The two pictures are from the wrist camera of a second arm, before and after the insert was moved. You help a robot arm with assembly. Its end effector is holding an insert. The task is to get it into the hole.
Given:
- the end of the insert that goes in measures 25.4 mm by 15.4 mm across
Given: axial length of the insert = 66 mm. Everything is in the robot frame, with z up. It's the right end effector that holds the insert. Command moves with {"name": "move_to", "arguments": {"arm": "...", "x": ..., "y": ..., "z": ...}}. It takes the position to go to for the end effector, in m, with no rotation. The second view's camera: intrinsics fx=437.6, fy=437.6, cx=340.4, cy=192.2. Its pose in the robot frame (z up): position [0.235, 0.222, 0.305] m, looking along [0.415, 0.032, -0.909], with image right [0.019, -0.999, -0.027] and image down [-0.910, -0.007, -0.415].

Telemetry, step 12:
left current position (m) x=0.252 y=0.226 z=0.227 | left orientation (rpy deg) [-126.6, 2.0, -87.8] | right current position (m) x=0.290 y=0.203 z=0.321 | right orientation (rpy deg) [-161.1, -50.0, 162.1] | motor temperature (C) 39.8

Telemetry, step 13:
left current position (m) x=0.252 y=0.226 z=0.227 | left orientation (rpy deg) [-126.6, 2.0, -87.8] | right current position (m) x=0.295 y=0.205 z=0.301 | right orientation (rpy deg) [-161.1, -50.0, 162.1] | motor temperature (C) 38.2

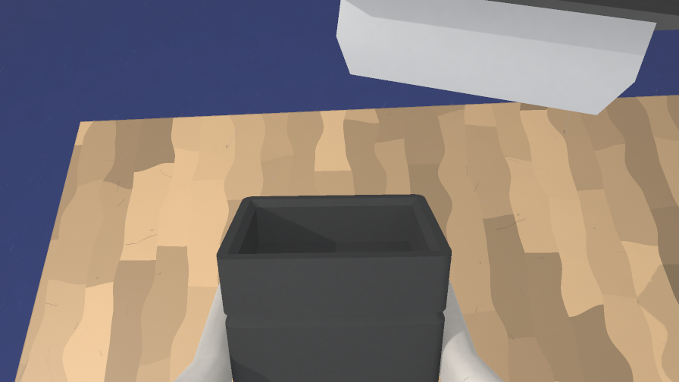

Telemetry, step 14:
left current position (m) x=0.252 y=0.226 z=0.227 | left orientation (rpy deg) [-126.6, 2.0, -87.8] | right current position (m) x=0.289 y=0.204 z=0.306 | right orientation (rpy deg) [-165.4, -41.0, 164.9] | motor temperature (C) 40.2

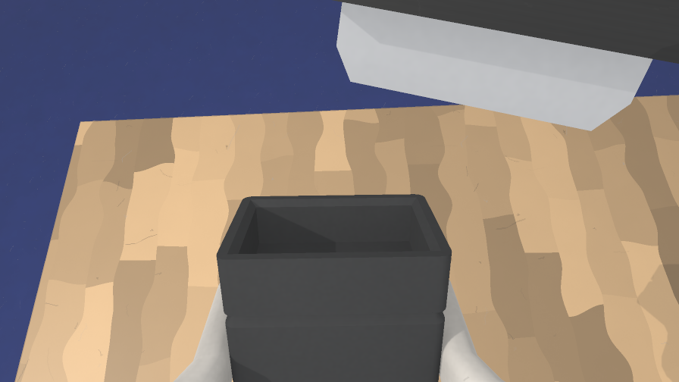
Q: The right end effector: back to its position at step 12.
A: {"name": "move_to", "arguments": {"arm": "right", "x": 0.290, "y": 0.203, "z": 0.321}}

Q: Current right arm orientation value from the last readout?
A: [-165.4, -41.0, 164.9]
